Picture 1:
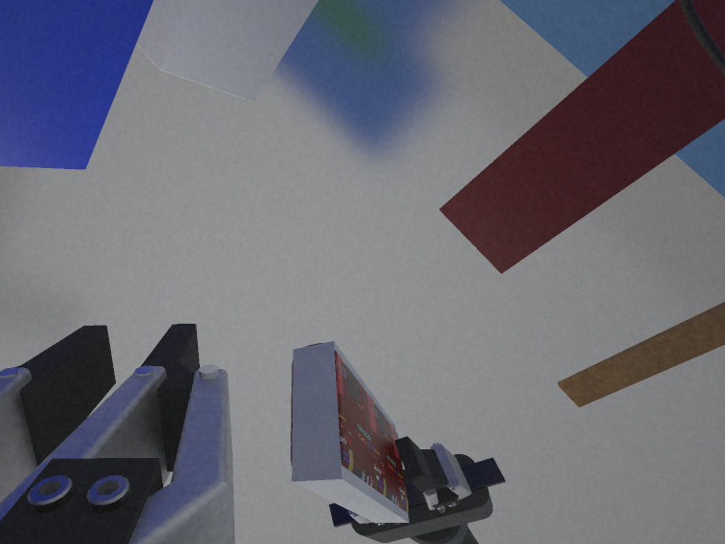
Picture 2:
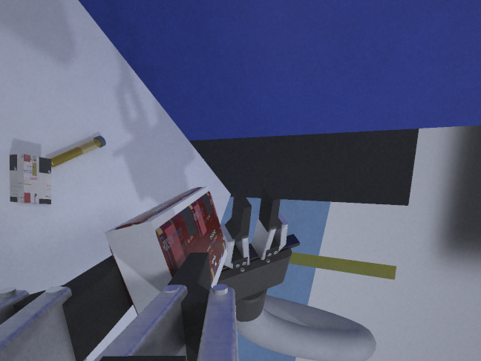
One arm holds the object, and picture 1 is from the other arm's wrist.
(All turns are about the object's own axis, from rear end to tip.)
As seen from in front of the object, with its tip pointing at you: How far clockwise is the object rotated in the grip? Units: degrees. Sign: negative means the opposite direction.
12.6
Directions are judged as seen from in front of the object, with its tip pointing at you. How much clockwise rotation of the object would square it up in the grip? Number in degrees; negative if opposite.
-12.6
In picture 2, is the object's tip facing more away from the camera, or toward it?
Away
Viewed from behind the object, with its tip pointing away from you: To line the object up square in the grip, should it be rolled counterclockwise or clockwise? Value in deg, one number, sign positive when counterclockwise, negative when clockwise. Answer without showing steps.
-12.6
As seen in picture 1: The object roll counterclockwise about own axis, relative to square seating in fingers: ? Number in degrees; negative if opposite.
-12.6
